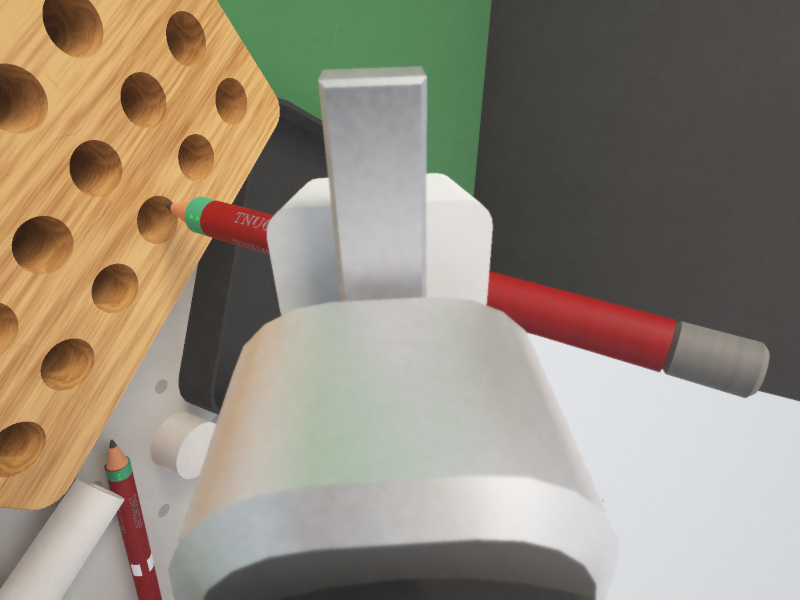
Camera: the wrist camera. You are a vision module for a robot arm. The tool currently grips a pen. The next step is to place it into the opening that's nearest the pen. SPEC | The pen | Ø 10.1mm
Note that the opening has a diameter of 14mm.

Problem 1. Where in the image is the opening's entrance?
(158, 220)

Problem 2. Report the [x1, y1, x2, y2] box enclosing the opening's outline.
[137, 195, 178, 243]

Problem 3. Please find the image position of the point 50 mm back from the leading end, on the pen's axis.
(308, 245)

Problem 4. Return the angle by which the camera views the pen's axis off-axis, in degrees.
40.6°

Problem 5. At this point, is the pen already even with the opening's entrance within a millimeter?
no

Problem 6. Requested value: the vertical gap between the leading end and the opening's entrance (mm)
3 mm

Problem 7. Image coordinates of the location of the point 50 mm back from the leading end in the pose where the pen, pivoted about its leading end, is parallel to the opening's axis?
(312, 236)

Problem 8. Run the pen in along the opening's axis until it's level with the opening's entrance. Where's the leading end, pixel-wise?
(158, 203)

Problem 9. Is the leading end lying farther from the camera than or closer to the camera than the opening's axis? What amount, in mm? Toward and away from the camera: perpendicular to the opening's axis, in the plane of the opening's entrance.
closer, 1 mm

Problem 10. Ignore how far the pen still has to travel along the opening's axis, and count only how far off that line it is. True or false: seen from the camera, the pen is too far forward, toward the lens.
True

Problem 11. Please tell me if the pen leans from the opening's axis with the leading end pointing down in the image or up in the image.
up

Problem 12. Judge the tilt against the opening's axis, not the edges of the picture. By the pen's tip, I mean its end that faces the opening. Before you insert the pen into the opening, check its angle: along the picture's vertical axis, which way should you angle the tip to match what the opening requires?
Down

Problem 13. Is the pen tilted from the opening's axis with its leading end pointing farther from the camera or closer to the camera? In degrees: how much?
farther, 0.7°

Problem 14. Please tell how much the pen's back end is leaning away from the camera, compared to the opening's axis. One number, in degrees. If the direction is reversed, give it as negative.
-0.7

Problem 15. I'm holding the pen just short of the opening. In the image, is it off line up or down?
up
